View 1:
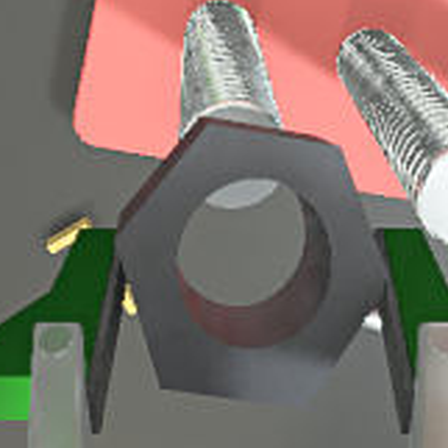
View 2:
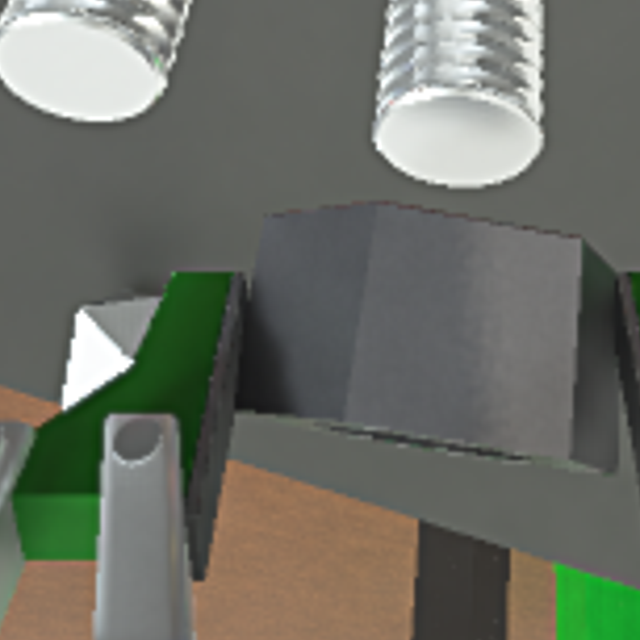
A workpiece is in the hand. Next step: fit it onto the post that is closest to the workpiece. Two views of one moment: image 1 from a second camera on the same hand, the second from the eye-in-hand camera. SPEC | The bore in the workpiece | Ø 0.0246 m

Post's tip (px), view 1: (233, 156)
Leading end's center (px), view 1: (239, 232)
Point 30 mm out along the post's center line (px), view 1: (241, 235)
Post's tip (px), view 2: (456, 143)
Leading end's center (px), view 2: (447, 247)
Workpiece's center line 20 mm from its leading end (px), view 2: (424, 439)
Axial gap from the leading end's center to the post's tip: 18.1 mm
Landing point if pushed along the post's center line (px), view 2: (455, 116)
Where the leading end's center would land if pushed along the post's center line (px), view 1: (234, 185)
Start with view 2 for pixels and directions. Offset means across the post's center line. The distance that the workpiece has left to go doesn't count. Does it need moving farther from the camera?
Yes.
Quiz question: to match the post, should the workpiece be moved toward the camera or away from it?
Away from it
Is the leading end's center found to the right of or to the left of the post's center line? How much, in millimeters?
Left, 0.4 mm
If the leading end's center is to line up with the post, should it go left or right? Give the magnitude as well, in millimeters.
Right, 0.4 mm
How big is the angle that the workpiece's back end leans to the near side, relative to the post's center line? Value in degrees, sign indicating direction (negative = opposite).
-18
